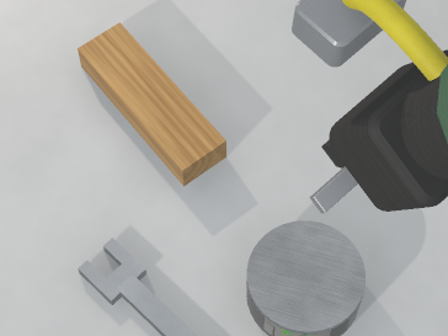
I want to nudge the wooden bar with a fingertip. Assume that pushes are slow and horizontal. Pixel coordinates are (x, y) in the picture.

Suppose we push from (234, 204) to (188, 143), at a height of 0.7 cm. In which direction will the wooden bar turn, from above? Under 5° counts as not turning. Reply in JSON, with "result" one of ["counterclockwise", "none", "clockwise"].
{"result": "none"}
